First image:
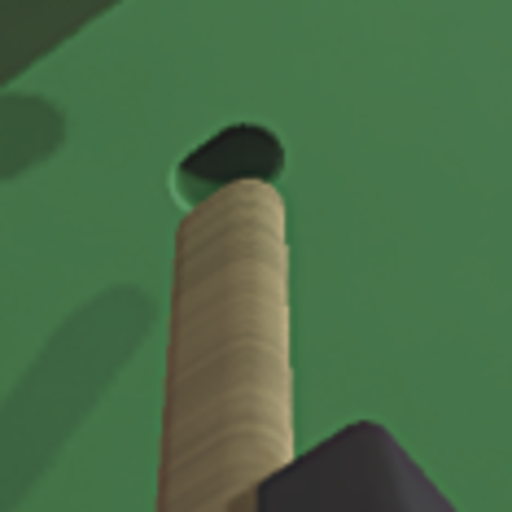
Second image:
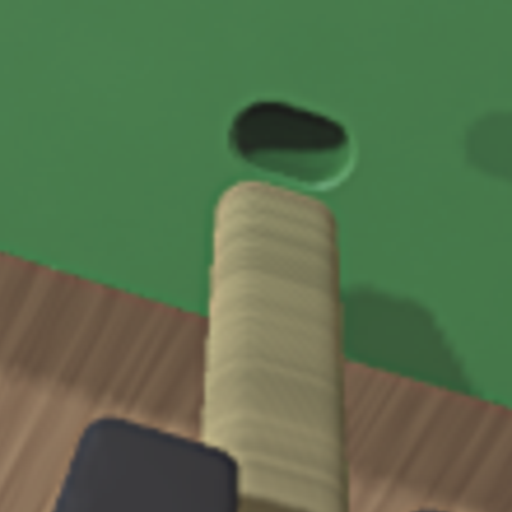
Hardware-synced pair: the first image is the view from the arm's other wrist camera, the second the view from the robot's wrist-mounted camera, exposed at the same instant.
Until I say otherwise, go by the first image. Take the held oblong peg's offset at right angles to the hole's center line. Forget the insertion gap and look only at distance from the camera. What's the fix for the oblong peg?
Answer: Move it away from the camera.
